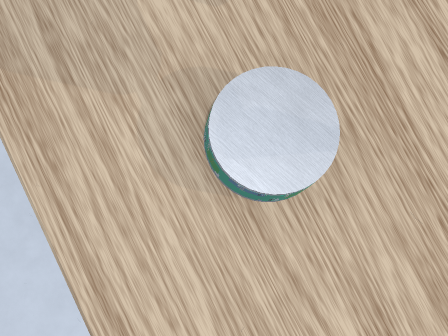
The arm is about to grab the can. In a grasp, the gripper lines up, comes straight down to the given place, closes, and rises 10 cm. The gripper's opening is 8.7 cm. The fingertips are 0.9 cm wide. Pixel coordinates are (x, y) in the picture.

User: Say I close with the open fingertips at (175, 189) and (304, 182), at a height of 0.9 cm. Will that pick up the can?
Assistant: No
